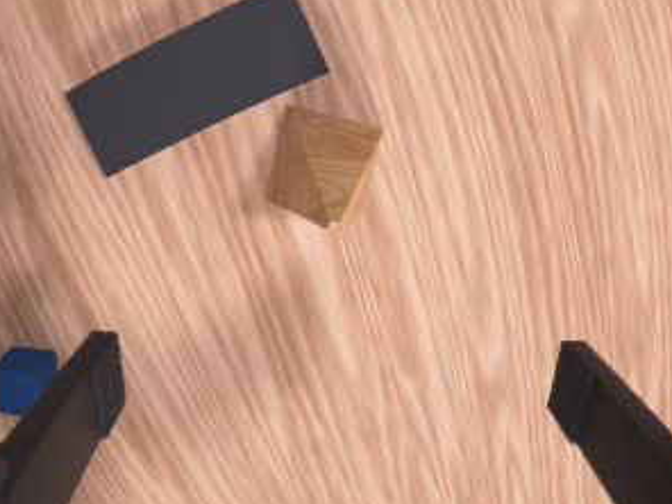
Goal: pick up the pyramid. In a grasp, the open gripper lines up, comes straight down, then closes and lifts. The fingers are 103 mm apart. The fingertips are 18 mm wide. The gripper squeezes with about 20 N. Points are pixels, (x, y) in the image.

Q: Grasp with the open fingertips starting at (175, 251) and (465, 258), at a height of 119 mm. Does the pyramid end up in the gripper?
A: No.
